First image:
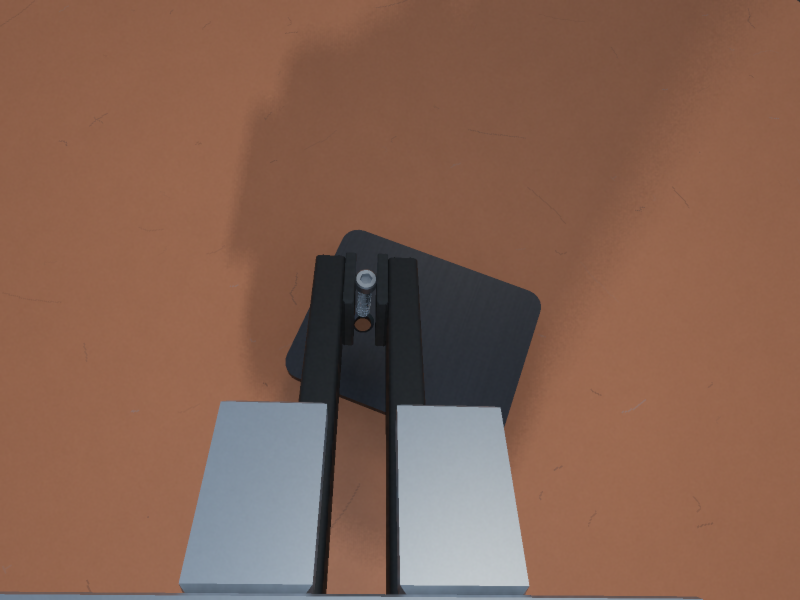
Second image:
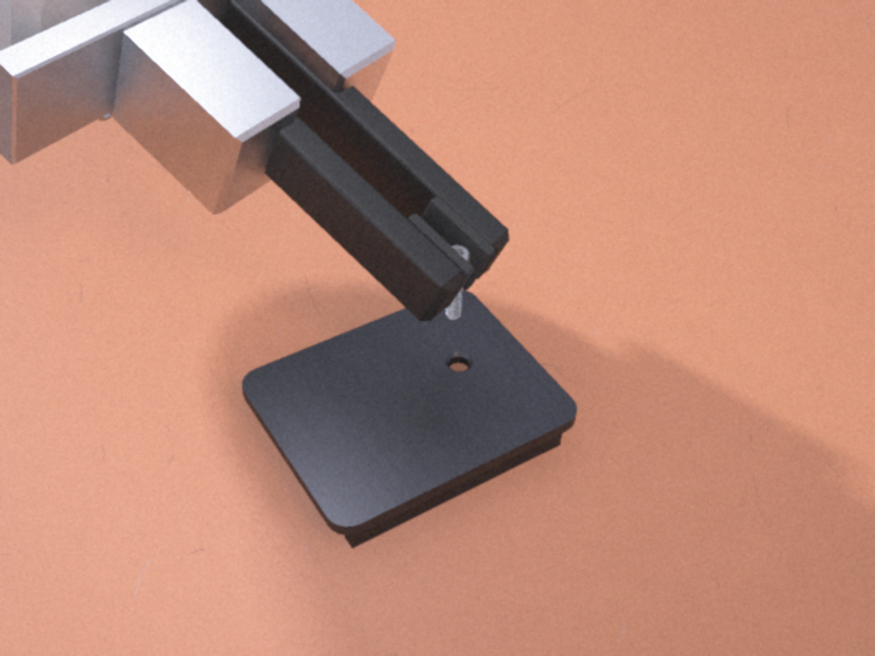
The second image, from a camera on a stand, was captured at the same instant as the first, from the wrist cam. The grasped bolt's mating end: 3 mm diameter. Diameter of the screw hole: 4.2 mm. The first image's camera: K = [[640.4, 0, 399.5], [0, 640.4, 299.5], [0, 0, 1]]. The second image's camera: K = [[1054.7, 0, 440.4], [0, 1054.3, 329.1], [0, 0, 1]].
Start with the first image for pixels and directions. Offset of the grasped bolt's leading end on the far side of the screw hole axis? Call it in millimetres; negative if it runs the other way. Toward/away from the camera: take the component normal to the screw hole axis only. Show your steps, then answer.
The first image: lower end at [362, 311], screw hole at [362, 322]
The second image: lower end at [453, 314], screw hole at [459, 361]
Let g be the gap along the axis, d the offset away from the first image's camera, and s the offset to the right in the first image
s ≈ 0.0 mm
In the first image it looks 2.5 mm out along the axis: 0.37 g + 0.93 d = 2.5
In the second image it looks 9.1 mm out along the axis: 0.69 g - 0.4 d - 0.6 s = 9.1
Solving: g = 12.0 mm, d = -2.1 mm
Final answer: -2.1
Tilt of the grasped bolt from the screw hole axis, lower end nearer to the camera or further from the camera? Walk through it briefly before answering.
If it were straight, the grasped bolt would be seen about 23° from end-on
It's seen about 24° from end-on
Its top leans 24 - 23 = 1° further from the camera, so its lower end points nearer to the camera
Final answer: Nearer
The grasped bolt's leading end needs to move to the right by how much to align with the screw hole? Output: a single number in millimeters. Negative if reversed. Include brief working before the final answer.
Lower end at [362, 311], screw hole at [362, 322]
Gap along the axis ≈ 11.9 mm
Pushed straight in, it lands at [362, 329]
Its miss has a component of 0.1 px to the left
Scale that way ≈ 4.06 px/mm
Offset = 0.1 / 4.06 = 0.0 mm
Final answer: 0.0
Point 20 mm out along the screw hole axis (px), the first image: [363, 288]
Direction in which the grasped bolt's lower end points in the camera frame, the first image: [-0.09, 0.43, 0.90]
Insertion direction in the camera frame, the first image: [-0.06, 0.40, 0.91]
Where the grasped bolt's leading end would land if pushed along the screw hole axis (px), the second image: [450, 356]
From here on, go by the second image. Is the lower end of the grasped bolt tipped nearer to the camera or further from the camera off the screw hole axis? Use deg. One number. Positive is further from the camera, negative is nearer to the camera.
2
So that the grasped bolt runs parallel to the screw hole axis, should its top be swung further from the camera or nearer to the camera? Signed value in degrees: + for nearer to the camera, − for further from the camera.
-2
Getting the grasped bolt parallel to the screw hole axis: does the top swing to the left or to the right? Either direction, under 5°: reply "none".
none
